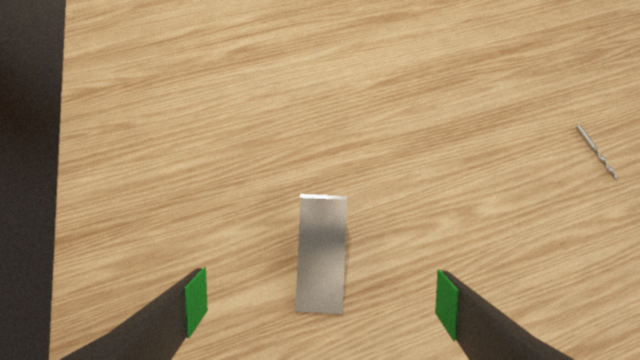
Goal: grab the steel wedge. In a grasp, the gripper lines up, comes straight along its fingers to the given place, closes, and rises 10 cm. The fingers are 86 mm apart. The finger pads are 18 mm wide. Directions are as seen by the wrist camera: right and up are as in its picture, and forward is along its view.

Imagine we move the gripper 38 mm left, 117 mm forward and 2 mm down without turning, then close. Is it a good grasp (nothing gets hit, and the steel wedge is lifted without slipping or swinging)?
No
